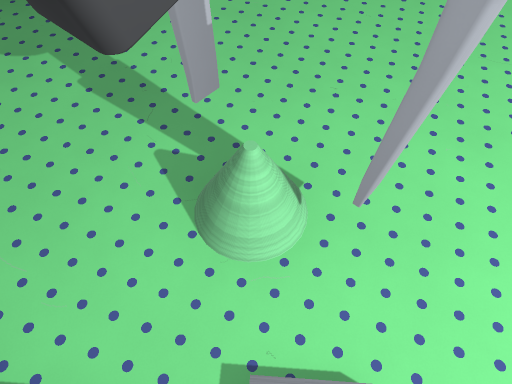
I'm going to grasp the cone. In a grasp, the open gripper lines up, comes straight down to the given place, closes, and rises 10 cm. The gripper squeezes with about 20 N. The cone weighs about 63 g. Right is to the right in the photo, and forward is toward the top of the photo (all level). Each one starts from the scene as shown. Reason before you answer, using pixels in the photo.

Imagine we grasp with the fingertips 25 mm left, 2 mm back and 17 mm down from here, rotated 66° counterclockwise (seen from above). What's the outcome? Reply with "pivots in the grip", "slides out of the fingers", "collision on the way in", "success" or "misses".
Open fingertips: (142, 192) and (313, 132)
Their height above the table: 19 mm
Way in: clear.
The fingers overlap it by 17 mm from their tips.
They meet a corner or a slope.
That's too steep for friction to hold.
Answer: slides out of the fingers

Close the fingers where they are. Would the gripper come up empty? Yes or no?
Open fingertips: (208, 95) and (363, 190)
Their height above the table: 36 mm
Way in: clear.
Between the pads: nothing. They close 4 mm to the side of it.
Answer: Yes
